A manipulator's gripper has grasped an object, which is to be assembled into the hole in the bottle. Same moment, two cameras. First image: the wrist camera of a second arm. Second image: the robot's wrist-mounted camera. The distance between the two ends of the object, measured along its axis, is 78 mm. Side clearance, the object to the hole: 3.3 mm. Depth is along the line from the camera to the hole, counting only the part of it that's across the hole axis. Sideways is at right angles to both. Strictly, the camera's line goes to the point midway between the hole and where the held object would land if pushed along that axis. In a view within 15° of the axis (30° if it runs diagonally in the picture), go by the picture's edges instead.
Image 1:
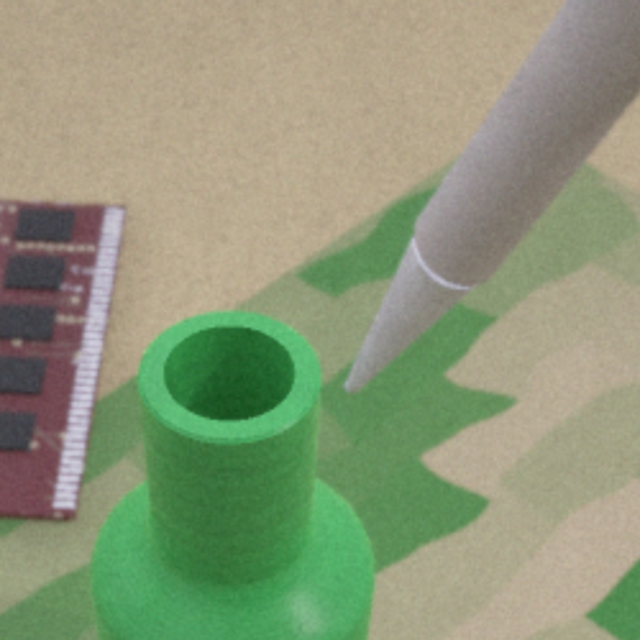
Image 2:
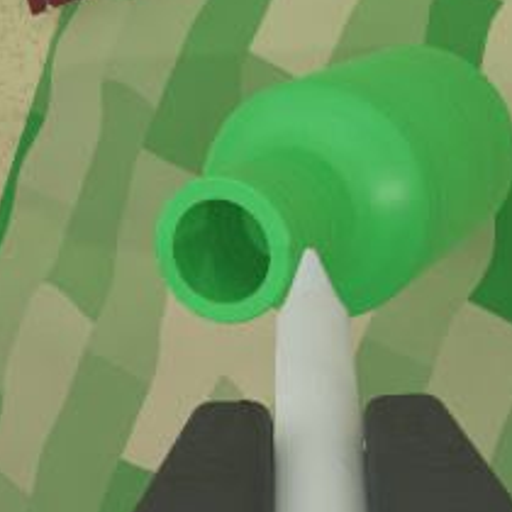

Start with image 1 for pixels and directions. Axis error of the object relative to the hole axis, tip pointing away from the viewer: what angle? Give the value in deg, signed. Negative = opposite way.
13
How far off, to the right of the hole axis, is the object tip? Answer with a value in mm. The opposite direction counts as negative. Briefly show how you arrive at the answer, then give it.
Tip at (351, 387), hole at (229, 372)
Gap along the axis ≈ 1.8 mm
Pushed straight in, it lands at (349, 400)
Its miss has a component of 121.5 px to the right
Scale that way ≈ 9.56 px/mm
Offset = 121.5 / 9.56 = 12.7 mm
Answer: 12.7
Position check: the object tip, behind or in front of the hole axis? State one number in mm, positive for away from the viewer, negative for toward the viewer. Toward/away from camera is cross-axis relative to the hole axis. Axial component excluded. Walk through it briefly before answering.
Image 1: tip at (351, 387), hole at (229, 372)
Image 2: tip at (309, 253), hole at (220, 251)
Let g be the gap along the axis, d the offset away from image 1's camera, and s the offset to the right in image 1
s ≈ 12.7 mm
In image 1 it looks -1.6 mm out along the axis: 0.72 g + 0.69 d - 0.04 s = -1.6
In image 2 it looks 5.5 mm across the axis (down is positive): -0.99 d + 0.16 s = 5.5
Solving: g = 1.8 mm, d = -3.5 mm
Answer: -3.5
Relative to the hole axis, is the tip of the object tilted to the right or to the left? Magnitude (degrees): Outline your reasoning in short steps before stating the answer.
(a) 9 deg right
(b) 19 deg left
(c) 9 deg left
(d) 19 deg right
Tip at (351, 387)
30 mm back along its center line: (490, 199)
If it were straight, that would be at (375, 119)
The difference has a component of 116.6 px to the right
At about 12.13 px/mm, that's 116.6 / 12.13 = 9.6 mm
Its back end leans asin(9.6 / 30) = 19° that way, so its tip points to the left
Answer: b
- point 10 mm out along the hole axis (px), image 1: (228, 296)
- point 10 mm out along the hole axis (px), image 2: (186, 269)
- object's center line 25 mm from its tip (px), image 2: (313, 328)
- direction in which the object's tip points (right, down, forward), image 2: [0.04, -0.26, 0.96]
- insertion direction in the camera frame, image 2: [0.42, -0.17, 0.89]
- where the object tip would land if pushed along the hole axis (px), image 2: (315, 250)
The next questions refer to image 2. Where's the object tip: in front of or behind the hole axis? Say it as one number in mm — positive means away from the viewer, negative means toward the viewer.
-11.8
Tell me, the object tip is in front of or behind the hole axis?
in front
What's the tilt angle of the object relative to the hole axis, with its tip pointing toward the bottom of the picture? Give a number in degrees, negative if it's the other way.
-16
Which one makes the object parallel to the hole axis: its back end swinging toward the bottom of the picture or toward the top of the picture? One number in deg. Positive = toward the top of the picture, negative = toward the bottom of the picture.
16
